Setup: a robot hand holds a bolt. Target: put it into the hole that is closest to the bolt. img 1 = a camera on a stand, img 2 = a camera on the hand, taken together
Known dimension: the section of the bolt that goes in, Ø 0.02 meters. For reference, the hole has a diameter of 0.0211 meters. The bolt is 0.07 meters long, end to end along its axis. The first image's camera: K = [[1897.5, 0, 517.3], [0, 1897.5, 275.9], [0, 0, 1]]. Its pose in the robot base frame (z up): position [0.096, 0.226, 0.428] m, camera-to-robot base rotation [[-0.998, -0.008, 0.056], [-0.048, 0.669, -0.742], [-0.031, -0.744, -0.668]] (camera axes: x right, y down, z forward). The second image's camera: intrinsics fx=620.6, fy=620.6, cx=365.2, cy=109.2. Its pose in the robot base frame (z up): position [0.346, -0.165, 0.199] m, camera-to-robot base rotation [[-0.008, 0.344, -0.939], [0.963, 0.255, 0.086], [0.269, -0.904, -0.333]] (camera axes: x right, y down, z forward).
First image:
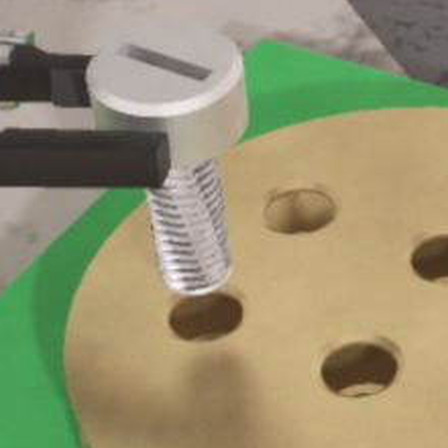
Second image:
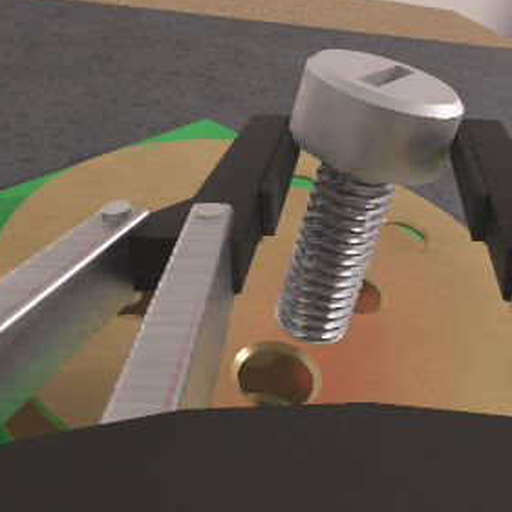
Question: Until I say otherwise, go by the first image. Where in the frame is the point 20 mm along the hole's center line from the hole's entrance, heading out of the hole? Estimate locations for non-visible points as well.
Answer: (194, 257)

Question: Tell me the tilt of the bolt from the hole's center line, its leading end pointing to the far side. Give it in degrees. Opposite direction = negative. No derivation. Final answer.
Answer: +1.6

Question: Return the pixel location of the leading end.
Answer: (196, 272)

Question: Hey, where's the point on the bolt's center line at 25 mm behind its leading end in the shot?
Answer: (185, 202)

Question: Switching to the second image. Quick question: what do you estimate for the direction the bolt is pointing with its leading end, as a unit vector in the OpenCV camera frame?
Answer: [-0.29, 0.91, 0.30]

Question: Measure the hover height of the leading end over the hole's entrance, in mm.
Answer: 18.8 mm

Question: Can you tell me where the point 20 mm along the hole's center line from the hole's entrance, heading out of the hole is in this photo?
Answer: (294, 316)

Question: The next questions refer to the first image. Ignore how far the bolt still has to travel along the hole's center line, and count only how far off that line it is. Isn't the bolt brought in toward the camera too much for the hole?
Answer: Yes

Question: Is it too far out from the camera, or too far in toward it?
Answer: Too far in toward the camera, 4.5 mm.

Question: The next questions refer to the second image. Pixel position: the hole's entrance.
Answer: (277, 374)

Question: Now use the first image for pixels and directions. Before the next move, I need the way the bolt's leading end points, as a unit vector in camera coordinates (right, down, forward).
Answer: [0.00, 0.73, 0.68]

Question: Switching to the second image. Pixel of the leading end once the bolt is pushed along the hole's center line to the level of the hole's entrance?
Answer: (293, 375)

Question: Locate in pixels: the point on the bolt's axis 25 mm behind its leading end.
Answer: (335, 241)

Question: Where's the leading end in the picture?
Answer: (309, 321)

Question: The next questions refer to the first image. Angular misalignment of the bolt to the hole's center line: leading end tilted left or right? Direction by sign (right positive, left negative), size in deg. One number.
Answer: -1.7

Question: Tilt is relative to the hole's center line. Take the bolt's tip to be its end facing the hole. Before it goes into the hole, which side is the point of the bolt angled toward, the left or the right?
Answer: It's angled toward the left.

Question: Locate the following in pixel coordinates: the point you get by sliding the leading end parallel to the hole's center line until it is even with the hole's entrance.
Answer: (205, 322)

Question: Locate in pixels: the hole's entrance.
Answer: (205, 311)

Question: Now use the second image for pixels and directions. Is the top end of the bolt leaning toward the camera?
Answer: No

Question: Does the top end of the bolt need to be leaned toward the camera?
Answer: Yes
